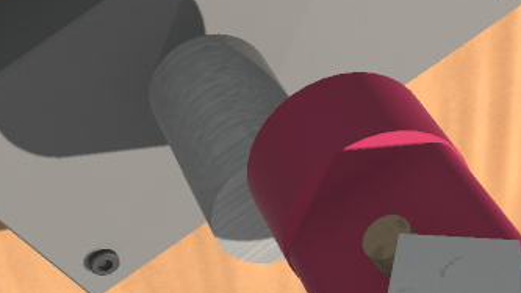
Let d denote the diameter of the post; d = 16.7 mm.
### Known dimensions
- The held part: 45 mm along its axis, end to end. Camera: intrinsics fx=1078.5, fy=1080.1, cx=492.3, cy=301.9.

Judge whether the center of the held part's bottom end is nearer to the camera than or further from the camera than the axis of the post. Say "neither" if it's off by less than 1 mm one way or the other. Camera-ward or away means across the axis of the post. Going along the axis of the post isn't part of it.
nearer
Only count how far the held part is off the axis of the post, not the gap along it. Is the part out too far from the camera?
No
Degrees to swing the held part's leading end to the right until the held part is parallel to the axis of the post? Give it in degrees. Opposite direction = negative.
0
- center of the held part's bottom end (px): (339, 155)
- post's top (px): (279, 209)
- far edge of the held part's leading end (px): (373, 215)
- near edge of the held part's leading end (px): (301, 87)
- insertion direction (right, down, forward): [-0.46, -0.65, 0.61]
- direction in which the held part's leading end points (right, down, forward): [-0.46, -0.65, 0.61]
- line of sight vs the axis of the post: 42 degrees
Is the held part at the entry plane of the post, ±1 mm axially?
yes
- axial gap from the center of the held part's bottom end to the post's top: 0 mm
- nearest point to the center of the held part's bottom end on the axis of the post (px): (280, 211)
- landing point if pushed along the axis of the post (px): (338, 153)
